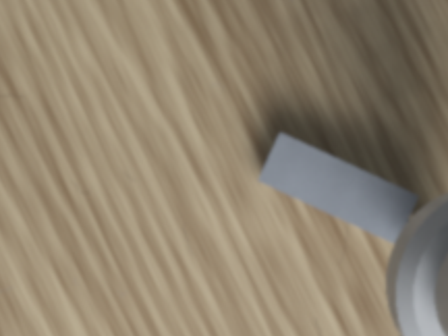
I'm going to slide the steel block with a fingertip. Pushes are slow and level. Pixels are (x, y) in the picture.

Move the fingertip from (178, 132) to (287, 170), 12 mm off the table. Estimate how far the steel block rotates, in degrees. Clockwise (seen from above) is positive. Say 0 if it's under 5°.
0

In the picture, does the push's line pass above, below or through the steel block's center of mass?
Through it

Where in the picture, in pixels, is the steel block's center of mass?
(337, 188)
